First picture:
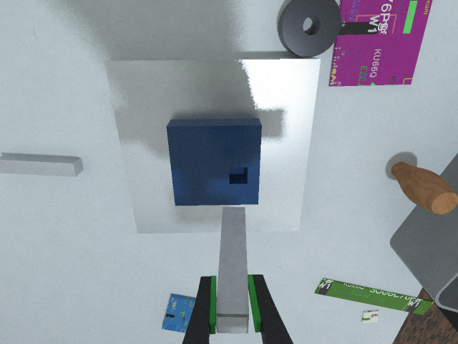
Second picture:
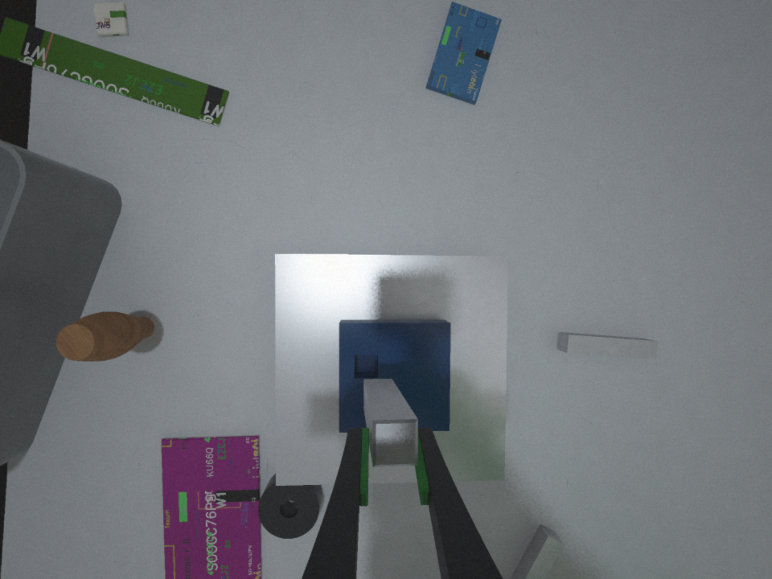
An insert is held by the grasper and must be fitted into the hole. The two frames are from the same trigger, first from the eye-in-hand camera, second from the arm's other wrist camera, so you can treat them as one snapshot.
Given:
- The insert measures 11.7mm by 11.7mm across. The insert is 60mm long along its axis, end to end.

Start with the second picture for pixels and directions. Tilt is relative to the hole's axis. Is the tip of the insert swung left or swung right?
It's swung left.
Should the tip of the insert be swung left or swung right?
It should be swung right.
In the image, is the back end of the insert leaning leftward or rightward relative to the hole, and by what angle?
Rightward, 3°
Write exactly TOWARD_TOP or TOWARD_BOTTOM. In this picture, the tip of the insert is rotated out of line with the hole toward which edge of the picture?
TOWARD_BOTTOM
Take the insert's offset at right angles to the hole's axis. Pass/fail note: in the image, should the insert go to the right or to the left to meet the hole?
To the left
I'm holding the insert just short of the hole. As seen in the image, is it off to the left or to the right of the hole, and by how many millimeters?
To the right, 4.7 mm
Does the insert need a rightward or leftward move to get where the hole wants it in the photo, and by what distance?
Leftward, 4.7 mm
